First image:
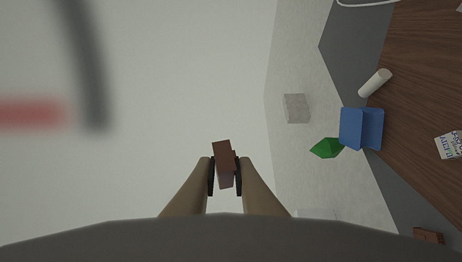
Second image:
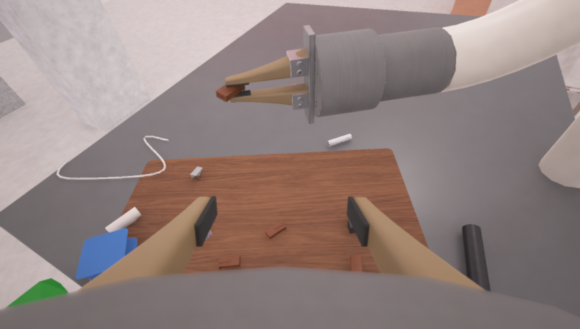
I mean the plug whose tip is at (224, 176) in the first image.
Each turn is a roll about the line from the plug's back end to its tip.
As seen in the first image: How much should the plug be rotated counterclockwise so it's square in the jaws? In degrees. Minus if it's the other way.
-12
